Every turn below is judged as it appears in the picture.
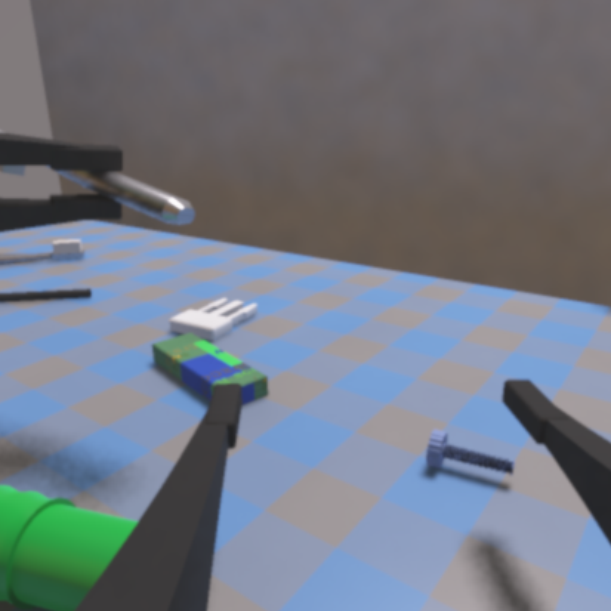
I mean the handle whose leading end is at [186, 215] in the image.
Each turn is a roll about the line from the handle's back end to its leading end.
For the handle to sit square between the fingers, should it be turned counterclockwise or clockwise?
Counterclockwise
